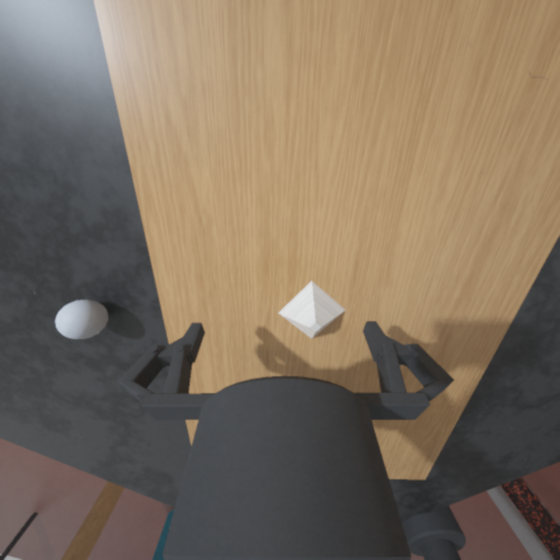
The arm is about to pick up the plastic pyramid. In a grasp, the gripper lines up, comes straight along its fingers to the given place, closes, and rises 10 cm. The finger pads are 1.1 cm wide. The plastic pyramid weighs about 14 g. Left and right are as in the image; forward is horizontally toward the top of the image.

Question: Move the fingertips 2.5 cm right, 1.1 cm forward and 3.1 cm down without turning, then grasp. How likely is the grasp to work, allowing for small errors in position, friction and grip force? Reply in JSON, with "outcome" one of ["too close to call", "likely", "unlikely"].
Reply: {"outcome": "unlikely"}
